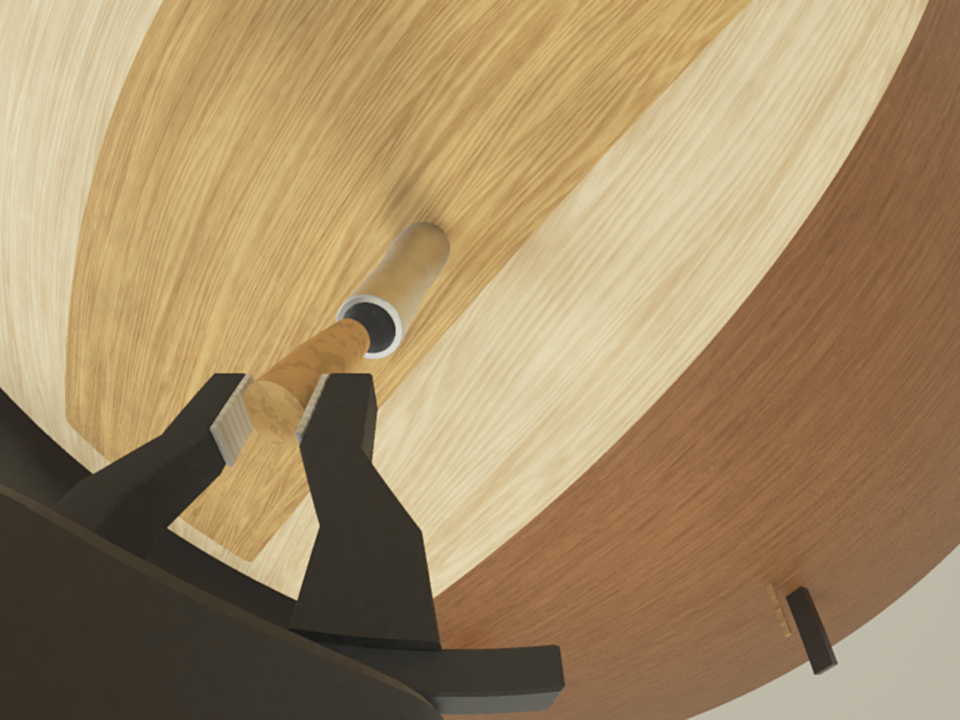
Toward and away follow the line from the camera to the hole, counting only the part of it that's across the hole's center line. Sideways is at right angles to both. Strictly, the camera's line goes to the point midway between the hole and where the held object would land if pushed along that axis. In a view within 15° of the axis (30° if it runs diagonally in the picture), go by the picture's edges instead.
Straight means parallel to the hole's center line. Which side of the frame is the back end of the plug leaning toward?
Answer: Left
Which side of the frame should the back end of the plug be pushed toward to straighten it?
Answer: Right
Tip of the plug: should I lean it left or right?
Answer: Left.
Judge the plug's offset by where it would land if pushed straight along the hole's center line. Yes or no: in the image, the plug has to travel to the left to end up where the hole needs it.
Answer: No
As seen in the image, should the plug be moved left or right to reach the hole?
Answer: Right
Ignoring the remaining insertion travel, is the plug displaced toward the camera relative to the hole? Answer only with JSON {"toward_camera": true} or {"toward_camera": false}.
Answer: {"toward_camera": false}
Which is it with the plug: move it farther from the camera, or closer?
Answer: Move it closer to the camera, 2 mm.
